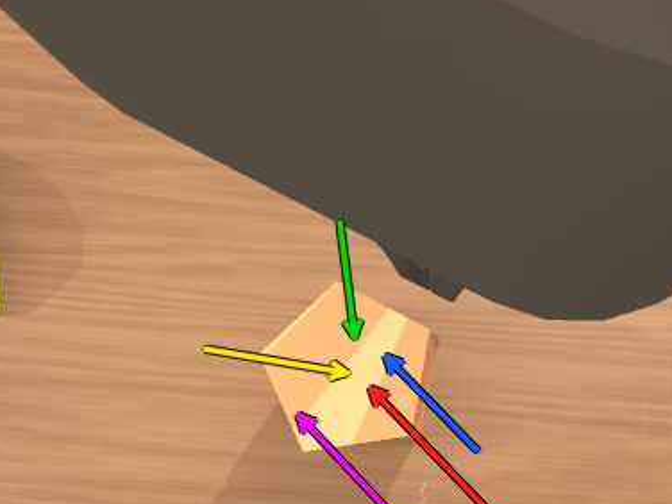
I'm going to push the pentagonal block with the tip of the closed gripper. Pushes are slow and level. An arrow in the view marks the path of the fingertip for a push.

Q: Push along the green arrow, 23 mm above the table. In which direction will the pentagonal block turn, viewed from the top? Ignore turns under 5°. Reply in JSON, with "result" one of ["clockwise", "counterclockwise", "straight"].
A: {"result": "straight"}
